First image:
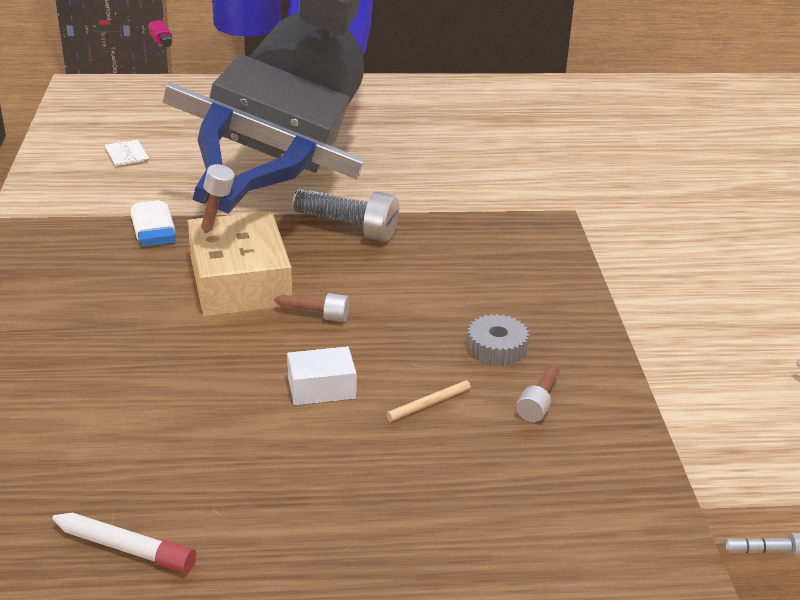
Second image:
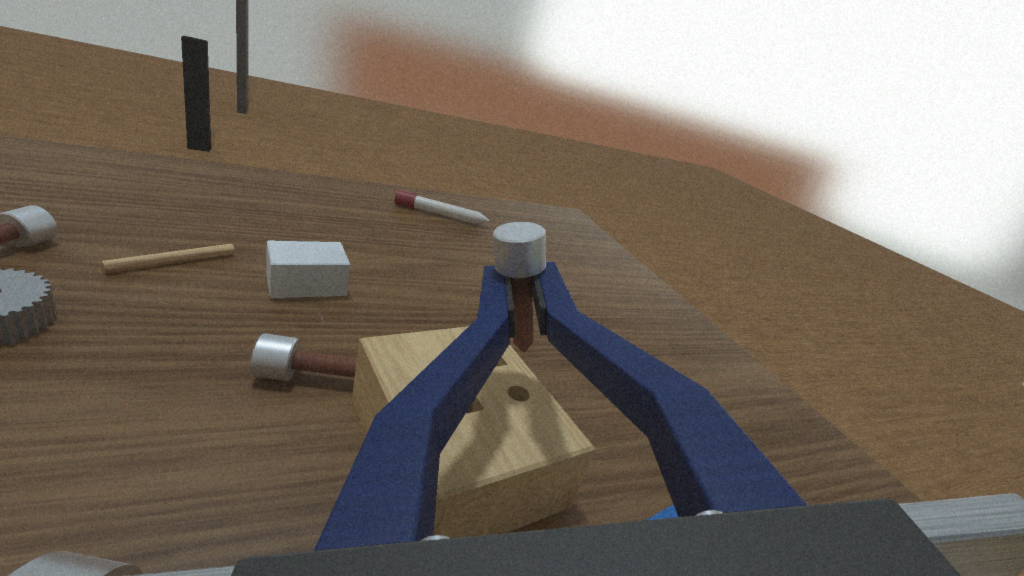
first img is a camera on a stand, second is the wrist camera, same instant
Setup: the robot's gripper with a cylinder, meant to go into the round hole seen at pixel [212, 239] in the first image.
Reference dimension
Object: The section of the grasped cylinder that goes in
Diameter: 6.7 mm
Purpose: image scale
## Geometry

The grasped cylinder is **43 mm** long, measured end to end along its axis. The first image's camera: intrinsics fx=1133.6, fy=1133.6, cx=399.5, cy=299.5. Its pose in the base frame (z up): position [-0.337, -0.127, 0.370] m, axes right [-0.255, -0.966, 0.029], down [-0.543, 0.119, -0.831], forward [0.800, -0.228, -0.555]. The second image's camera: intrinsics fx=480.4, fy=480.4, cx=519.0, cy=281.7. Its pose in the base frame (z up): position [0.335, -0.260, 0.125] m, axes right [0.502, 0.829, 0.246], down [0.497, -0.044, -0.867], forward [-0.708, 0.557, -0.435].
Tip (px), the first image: (205, 232)
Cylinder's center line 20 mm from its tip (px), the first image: (212, 204)
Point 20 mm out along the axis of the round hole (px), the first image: (210, 209)
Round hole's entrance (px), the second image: (518, 393)
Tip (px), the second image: (523, 351)
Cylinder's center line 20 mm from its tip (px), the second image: (521, 298)
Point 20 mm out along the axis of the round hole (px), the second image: (534, 342)
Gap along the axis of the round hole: 10 mm
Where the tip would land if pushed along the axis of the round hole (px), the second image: (516, 374)
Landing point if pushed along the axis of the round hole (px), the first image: (206, 247)
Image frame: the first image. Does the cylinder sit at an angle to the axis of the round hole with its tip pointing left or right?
Left
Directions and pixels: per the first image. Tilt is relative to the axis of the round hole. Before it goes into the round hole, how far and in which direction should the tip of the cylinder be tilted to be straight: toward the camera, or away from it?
6° toward the camera
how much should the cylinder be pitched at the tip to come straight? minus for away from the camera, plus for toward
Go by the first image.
+6°
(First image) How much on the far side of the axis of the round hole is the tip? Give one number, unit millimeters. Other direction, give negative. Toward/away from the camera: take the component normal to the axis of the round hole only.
-9
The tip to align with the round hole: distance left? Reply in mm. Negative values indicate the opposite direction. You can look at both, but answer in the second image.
-3
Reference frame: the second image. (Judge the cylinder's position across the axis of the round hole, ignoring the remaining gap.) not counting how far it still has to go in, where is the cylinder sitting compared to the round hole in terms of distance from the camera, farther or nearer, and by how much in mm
farther, 9 mm
